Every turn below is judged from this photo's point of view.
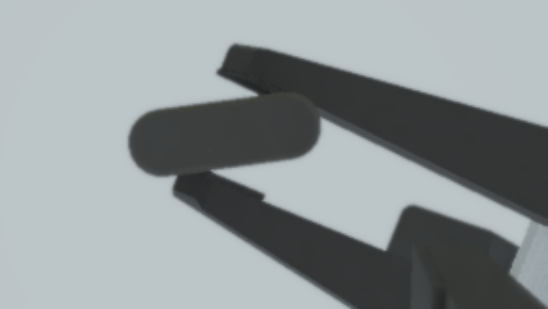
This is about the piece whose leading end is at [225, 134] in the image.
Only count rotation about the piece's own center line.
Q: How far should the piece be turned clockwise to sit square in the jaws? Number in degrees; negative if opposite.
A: 30
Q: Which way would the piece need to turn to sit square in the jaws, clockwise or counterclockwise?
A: Clockwise
